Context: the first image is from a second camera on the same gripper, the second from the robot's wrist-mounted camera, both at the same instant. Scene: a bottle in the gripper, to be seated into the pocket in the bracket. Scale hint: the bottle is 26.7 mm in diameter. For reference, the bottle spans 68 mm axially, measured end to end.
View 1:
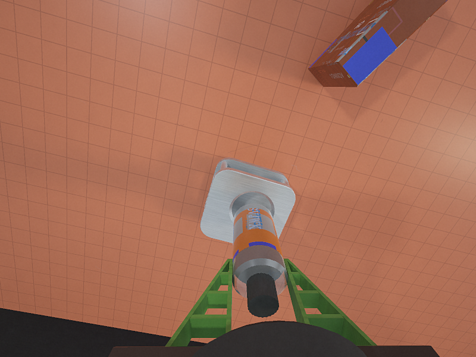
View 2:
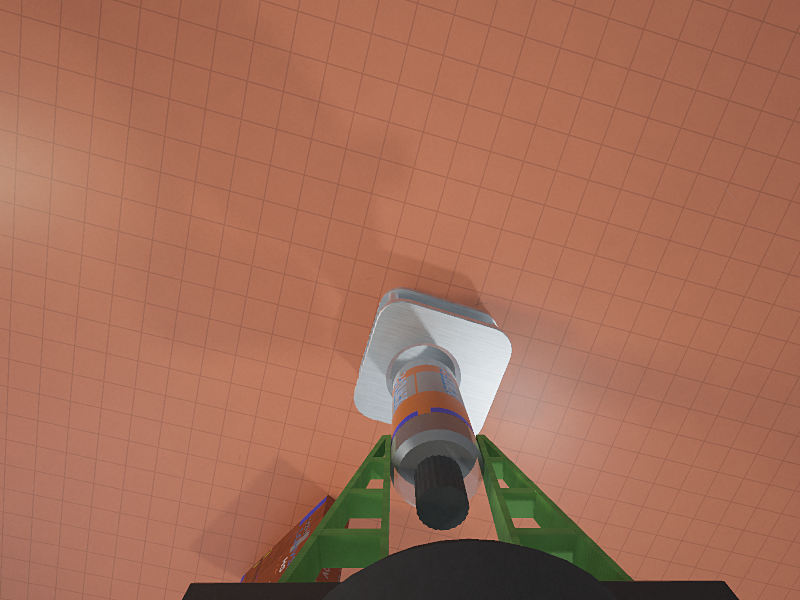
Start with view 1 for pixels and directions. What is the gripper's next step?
It's lined up and straight, so push it straight in.
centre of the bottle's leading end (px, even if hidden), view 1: (252, 218)
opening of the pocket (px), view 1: (251, 211)
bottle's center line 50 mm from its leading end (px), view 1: (259, 273)
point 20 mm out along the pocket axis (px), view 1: (253, 227)
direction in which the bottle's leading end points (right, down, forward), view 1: [-0.01, -0.38, 0.93]
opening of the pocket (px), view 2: (423, 378)
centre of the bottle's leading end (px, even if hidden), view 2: (424, 386)
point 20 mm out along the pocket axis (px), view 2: (426, 400)
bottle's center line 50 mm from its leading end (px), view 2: (435, 461)
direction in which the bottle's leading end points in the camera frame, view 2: [0.00, -0.23, 0.97]
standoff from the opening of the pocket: 9 mm
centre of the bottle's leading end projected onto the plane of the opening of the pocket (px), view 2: (423, 377)
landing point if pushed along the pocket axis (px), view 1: (251, 212)
